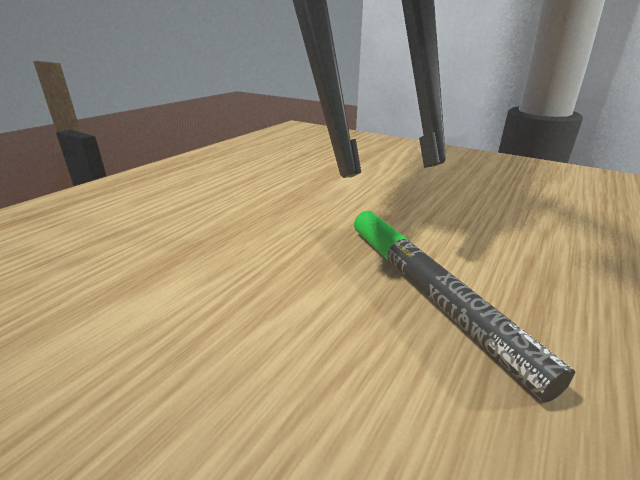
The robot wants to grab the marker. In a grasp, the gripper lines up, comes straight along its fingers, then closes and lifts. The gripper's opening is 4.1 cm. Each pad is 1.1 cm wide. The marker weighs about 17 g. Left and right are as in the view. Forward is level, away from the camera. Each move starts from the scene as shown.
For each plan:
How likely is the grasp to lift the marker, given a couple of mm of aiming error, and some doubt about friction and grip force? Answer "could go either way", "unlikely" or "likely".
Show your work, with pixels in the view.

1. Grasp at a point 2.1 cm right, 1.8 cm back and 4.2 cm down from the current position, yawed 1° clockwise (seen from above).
Open fingertips: (397, 268) and (466, 254)
Their height above the table: 1.5 cm
Way in: clear.
The fingers overlap it by 0.4 cm from their tips.
They meet a corner or a slope.
That's too steep for friction to hold.
Answer: unlikely

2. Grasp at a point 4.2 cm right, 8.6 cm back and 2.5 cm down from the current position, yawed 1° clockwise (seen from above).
Open fingertips: (510, 345) and (604, 316)
Their height above the table: 3.2 cm
Way in: clear.
Between the pads: nothing. They close 1.6 cm short of it.
Answer: unlikely
